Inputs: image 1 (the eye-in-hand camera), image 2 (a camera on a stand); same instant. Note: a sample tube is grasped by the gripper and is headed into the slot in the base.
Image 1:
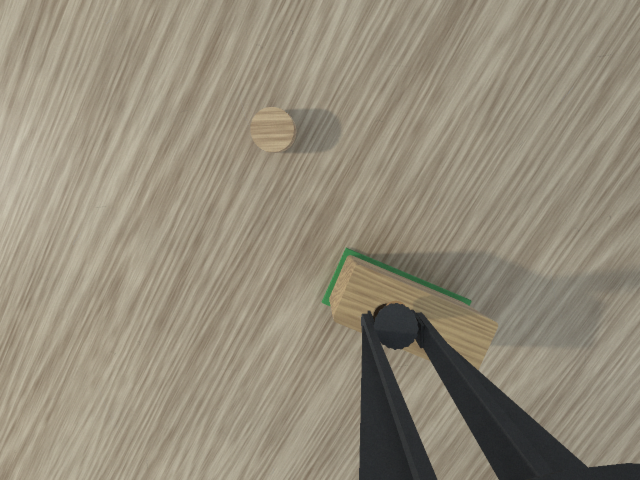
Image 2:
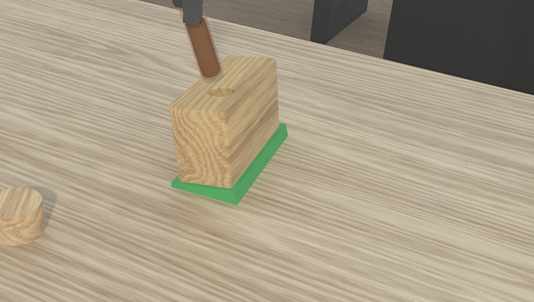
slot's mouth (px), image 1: [386, 317]
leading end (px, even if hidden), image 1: [396, 313]
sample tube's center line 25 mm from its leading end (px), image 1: [396, 317]
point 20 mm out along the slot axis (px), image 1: [394, 327]
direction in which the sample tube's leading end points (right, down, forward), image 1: [0.19, 0.10, 0.98]
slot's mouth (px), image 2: [221, 91]
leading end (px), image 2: [211, 73]
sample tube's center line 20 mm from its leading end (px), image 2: [202, 44]
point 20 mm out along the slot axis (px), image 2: [218, 58]
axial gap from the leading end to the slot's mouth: 10.1 mm
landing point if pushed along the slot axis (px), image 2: [213, 89]
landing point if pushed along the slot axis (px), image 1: [392, 308]
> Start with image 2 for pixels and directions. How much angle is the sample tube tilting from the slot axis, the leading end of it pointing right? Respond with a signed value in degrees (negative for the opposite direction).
10
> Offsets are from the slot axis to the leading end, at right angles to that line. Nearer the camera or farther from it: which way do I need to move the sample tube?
Nearer the camera.
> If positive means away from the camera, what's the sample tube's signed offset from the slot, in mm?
+3.2 mm
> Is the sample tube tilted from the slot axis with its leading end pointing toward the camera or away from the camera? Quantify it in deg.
away, 12°
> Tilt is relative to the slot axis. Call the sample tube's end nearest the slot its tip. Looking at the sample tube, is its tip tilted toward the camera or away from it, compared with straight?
away
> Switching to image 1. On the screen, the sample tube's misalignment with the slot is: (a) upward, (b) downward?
(a) upward
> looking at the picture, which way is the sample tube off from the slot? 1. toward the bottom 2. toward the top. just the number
2
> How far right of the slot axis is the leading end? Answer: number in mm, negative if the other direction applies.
2.9
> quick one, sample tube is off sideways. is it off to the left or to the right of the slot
to the right
